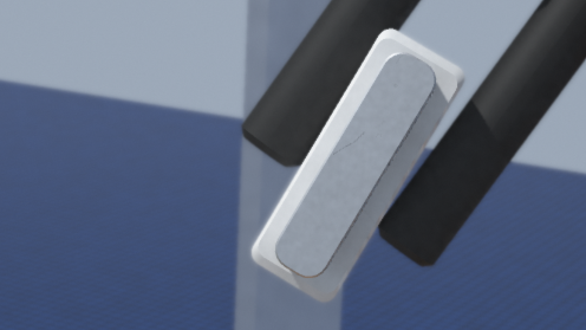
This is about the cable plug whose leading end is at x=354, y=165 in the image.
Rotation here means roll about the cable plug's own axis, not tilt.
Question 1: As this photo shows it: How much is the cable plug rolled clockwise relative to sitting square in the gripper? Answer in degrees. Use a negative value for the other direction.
-5
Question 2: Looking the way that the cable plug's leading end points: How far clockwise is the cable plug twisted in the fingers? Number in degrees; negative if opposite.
5
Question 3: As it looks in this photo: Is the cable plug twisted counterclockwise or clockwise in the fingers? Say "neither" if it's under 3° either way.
counterclockwise
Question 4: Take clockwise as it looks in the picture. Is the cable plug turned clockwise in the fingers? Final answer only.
no
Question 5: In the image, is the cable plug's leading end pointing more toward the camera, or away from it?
toward
